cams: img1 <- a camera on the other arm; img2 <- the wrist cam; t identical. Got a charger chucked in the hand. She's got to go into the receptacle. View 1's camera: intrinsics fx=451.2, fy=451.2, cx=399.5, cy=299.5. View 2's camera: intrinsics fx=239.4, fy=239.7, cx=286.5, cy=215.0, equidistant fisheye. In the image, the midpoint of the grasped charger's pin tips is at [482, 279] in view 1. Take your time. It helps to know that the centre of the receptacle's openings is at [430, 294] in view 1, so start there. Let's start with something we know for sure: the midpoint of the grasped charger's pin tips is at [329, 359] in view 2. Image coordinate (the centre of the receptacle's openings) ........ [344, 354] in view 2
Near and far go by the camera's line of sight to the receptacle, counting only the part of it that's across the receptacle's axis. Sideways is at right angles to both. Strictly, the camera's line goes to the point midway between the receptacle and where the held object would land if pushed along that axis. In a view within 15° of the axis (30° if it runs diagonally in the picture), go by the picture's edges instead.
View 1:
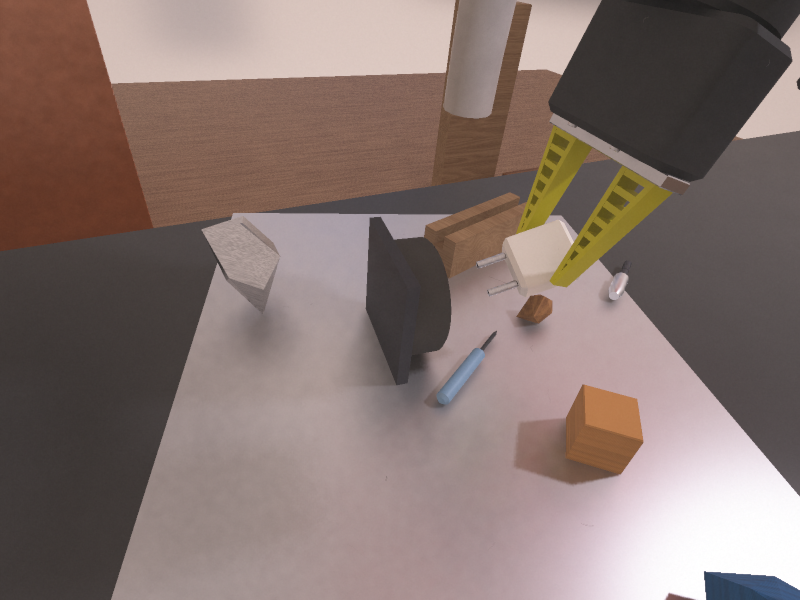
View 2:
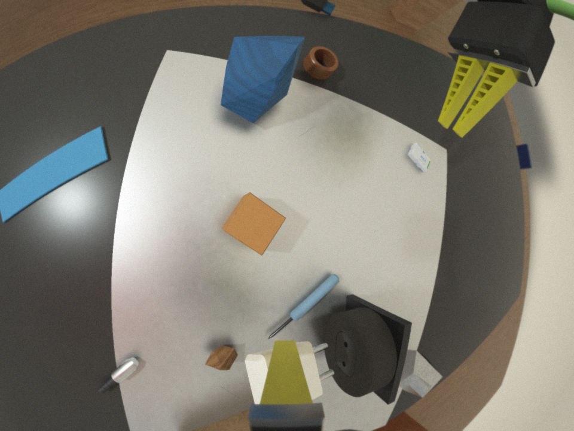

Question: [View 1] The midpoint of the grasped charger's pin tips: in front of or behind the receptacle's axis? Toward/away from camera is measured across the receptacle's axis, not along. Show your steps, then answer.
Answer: View 1: tip at [482, 279], receptacle at [430, 294]
View 2: tip at [329, 359], receptacle at [344, 354]
Let g be the gap along the axis, d the offset away from view 1's camera, and s the offset downward in view 1
s ≈ -4.9 mm
In view 1 it looks 31.6 mm out along the axis: 0.94 g - 0.35 d = 31.6
In view 2 it looks 10.6 mm out along the axis: 0.89 g + 0.46 d + 0.09 s = 10.6
Solving: g = 24.7 mm, d = -23.9 mm
=> in front
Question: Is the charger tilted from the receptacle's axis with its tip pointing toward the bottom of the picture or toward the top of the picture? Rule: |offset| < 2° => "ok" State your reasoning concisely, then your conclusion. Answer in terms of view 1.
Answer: Tip at [482, 279]
50 mm back along its center line: [562, 251]
If it were straight, that would be at [553, 269]
The difference has a component of 16.2 px toward the top of the picture
At about 1.64 px/mm, that's 16.2 / 1.64 = 9.9 mm
Its back end leans asin(9.9 / 50) = 11° that way, so its tip points toward the bottom of the picture
=> down
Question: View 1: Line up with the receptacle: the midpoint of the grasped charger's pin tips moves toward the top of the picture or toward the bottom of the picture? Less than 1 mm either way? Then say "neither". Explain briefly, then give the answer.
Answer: Tip at [482, 279], receptacle at [430, 294]
Gap along the axis ≈ 24.8 mm
Pushed straight in, it lands at [444, 284]
Its miss has a component of 8.1 px toward the top of the picture
Scale that way ≈ 1.65 px/mm
Offset = 8.1 / 1.65 = 4.9 mm
=> down
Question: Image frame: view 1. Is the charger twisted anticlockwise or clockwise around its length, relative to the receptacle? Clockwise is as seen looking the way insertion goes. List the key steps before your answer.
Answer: Across its tip, its midline runs from [475, 262] to [489, 296]
Matched to the receptacle, that would run from [476, 267] to [488, 291]
So it's rolled about 28° anticlockwise
=> anticlockwise
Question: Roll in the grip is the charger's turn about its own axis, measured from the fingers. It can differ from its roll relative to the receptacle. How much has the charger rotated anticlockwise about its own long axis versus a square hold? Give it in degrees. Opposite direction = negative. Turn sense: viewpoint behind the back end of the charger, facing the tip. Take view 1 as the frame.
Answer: 26
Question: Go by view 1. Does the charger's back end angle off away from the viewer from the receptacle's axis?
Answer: no
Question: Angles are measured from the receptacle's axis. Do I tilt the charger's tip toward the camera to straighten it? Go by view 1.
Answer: Yes.
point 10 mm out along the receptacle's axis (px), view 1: [445, 292]
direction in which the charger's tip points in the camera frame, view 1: [-0.94, 0.33, 0.06]
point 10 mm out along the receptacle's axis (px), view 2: [333, 357]
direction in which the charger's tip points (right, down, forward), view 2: [0.75, 0.12, 0.65]
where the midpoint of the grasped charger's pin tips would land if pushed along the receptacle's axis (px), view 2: [360, 349]
